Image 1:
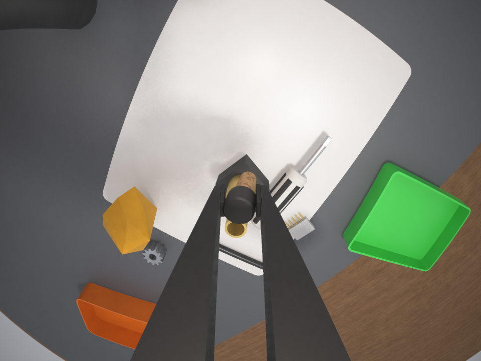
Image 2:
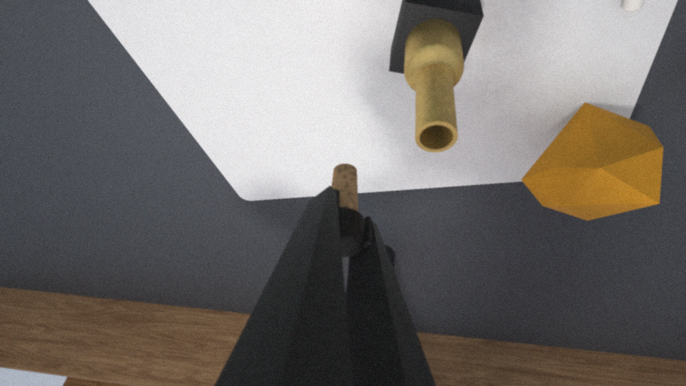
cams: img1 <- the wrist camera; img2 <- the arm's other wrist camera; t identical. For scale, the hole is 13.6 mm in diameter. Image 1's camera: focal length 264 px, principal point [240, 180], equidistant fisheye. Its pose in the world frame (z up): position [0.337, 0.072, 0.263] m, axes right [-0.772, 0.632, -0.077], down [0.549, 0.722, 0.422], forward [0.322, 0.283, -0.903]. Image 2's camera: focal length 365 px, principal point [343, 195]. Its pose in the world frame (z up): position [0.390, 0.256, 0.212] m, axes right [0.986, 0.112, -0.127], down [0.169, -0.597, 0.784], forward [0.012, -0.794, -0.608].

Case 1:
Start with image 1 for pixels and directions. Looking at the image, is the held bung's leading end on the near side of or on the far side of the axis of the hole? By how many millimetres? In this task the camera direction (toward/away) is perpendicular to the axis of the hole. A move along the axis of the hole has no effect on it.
near side, 44.6 mm
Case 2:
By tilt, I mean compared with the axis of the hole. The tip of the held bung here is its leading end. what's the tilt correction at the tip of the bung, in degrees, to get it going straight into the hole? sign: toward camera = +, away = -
-2.7°
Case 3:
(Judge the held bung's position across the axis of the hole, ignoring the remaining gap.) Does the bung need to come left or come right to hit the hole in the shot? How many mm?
Left, 3.8 mm
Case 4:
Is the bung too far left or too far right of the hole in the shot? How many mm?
Right, 3.8 mm
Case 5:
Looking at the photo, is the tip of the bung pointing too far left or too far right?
It's pointing too far right.
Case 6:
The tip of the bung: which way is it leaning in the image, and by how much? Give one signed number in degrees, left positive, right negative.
-4.8°
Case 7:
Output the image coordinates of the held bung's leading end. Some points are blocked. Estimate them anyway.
[248, 179]
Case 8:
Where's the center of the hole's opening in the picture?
[235, 229]
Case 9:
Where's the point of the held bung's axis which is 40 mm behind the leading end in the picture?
[238, 211]
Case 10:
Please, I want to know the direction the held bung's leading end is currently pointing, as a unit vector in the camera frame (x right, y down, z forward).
[0.16, -0.45, 0.88]
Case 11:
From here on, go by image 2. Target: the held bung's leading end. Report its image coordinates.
[345, 171]
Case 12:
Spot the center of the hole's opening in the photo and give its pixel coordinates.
[436, 137]
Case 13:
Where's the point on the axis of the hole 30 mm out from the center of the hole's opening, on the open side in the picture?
[438, 193]
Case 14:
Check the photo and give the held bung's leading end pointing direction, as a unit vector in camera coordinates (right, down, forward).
[0.04, -0.81, 0.58]
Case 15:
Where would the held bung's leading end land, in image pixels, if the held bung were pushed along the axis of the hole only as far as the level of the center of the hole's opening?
[345, 167]
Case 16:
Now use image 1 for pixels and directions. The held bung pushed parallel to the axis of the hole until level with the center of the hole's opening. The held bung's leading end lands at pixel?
[248, 177]
